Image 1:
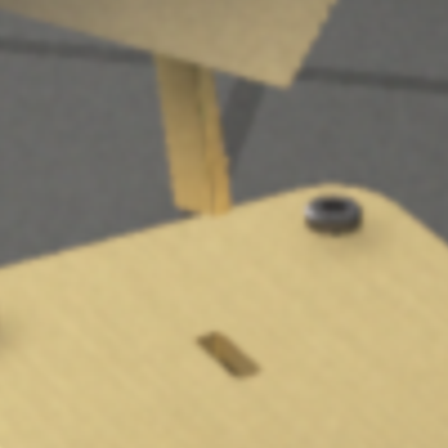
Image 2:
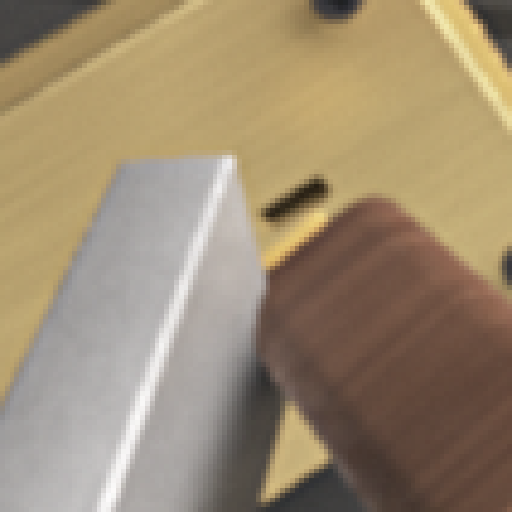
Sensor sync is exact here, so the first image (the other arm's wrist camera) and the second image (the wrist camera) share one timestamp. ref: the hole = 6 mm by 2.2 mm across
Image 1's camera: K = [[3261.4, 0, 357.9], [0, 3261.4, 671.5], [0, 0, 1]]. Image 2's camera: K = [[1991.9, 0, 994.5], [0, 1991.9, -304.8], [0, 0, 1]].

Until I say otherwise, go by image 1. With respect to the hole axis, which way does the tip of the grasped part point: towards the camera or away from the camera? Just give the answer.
Towards
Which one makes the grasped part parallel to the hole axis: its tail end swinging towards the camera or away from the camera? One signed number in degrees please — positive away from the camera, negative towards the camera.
-14
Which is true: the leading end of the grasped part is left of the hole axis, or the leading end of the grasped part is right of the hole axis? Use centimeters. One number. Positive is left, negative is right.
0.2
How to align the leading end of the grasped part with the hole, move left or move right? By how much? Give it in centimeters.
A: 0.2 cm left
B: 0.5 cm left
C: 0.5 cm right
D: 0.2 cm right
D
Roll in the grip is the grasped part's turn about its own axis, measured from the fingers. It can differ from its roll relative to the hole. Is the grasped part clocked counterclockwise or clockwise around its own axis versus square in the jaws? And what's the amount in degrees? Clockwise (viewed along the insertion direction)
31° counterclockwise
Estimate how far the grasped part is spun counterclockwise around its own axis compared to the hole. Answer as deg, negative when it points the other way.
1
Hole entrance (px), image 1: (228, 355)
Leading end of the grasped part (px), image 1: (204, 209)
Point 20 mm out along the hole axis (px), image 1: (230, 73)
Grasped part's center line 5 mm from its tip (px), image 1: (193, 131)
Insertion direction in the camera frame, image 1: [-0.03, 0.80, 0.59]
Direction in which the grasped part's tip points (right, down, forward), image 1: [0.12, 0.92, 0.38]
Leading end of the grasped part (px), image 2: (294, 241)
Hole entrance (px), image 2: (293, 205)
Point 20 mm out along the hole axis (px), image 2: (287, 320)
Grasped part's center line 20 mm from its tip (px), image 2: (363, 316)
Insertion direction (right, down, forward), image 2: [-0.31, -0.17, 0.94]
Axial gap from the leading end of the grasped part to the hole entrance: 1.0 cm
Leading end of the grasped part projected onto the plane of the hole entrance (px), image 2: (297, 185)
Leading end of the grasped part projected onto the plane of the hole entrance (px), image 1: (203, 352)
